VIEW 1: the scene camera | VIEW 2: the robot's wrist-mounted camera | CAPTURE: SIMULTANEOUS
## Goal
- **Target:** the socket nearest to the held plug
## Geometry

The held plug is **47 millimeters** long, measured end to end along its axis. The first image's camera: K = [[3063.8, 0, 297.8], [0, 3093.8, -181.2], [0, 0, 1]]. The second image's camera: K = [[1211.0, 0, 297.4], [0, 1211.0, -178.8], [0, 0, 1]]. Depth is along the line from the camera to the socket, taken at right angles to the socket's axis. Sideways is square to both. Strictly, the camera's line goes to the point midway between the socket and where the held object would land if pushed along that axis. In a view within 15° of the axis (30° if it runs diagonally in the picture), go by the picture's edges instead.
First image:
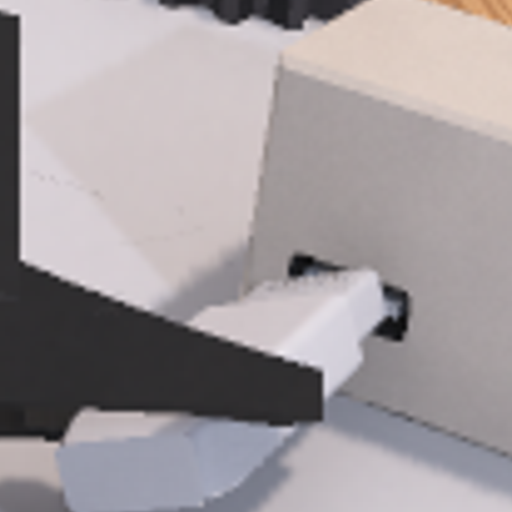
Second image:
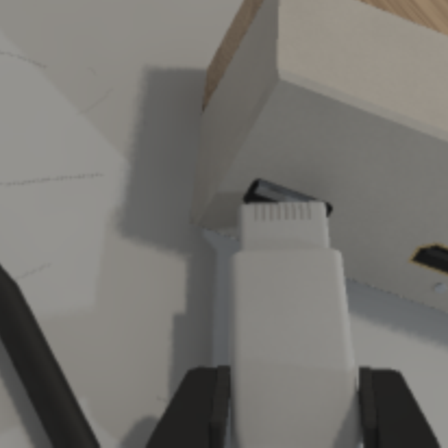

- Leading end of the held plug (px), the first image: (323,299)
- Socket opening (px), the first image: (347,297)
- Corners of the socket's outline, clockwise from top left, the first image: (291,250), (413,293), (403,345), (283,301)
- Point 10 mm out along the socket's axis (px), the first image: (305,330)
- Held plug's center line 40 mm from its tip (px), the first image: (160,446)
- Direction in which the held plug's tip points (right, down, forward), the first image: [0.38, -0.19, 0.90]
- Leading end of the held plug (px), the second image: (281,214)
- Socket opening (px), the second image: (287,204)
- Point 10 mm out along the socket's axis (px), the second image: (287,250)
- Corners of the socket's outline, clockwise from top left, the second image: (255,176), (335,205), (319,230), (240,202)
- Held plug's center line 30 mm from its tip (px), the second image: (292,375)
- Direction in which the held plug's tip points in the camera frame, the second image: [-0.06, -0.44, 0.90]
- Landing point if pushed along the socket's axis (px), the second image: (282,199)
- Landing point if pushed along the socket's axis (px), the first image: (337,288)
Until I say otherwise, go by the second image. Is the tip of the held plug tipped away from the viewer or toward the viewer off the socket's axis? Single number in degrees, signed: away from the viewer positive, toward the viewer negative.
-0.6
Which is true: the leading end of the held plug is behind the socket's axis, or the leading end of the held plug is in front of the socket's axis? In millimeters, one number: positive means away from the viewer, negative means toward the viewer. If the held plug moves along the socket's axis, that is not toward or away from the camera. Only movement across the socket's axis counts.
-1.0
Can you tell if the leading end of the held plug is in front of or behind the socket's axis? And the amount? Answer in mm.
In front, 1.0 mm
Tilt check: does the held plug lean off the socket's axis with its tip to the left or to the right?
Left
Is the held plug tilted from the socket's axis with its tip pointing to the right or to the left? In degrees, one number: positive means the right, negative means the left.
-3.6
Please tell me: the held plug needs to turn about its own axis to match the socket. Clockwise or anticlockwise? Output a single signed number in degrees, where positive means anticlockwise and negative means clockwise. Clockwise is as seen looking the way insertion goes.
-24.4
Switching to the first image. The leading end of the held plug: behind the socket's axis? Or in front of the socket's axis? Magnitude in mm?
Behind, 0.4 mm
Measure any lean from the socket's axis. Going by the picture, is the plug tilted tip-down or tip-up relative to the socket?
tip-up
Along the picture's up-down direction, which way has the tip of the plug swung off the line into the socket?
Upward
